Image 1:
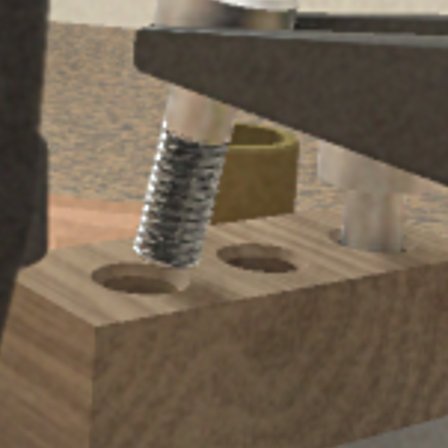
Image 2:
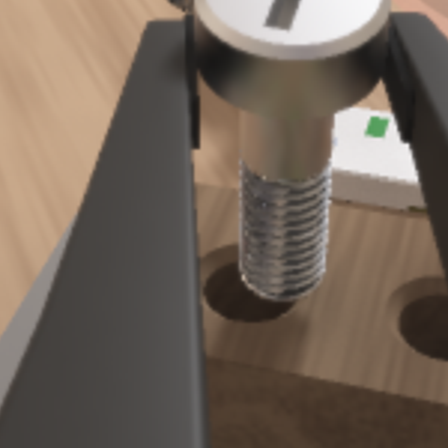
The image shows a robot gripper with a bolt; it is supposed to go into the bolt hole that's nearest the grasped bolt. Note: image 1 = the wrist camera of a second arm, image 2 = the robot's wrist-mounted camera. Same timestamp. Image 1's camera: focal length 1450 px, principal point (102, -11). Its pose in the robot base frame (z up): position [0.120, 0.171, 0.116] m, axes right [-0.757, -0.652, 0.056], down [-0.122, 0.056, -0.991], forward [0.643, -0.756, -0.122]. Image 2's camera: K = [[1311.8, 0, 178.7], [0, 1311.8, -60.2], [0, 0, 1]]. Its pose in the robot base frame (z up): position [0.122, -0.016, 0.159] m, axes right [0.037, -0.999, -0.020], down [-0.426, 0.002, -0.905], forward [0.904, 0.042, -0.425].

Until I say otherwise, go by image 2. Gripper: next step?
Tilt the bolt's back end 11.5° to the far side, pivoting on its leading end. Shift the bolt 4.3 mm left and 1.9 mm to the far side. Then guide it straight in.
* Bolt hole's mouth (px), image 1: (140, 278)
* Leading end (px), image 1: (166, 255)
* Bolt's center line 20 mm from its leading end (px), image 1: (192, 148)
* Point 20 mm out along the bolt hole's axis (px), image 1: (147, 164)
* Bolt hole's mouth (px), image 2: (250, 280)
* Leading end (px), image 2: (281, 269)
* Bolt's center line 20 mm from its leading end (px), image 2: (285, 167)
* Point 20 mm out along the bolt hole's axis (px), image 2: (251, 162)
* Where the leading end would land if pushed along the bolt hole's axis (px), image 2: (281, 290)
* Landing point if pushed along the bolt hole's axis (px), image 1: (164, 276)

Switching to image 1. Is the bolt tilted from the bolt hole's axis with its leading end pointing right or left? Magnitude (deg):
9.2° left

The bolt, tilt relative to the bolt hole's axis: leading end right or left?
Left

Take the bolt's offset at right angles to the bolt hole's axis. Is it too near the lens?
No

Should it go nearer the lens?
Yes
